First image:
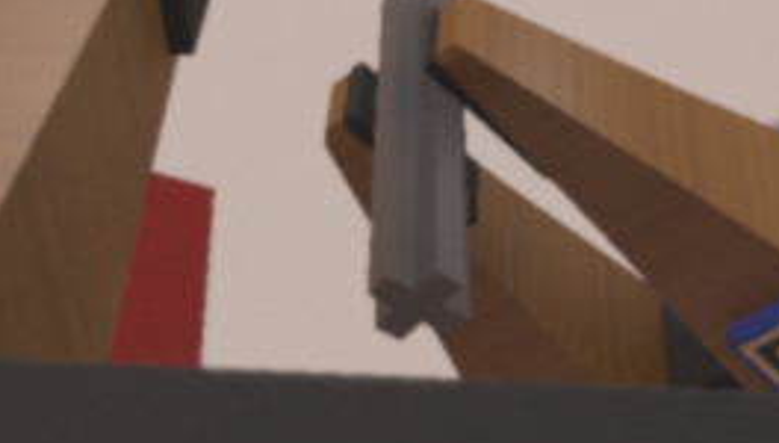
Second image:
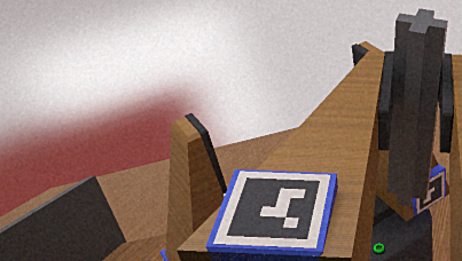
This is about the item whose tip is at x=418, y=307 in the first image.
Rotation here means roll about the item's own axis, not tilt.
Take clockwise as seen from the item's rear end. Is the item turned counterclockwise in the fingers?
no

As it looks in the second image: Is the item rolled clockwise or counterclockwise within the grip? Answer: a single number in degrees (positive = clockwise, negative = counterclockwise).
11
